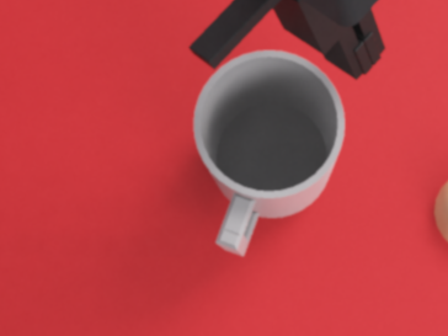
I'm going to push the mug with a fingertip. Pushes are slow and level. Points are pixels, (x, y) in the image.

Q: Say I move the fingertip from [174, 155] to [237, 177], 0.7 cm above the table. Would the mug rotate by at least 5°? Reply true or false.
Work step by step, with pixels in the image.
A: In the image, it goes mostly right.
The center of mass is at [267, 154]. Projected to the push's height, it's at [268, 165].
The push's line passes below the center of mass.
Pushing right, below the center of mass, turns it counterclockwise.
Answer: true
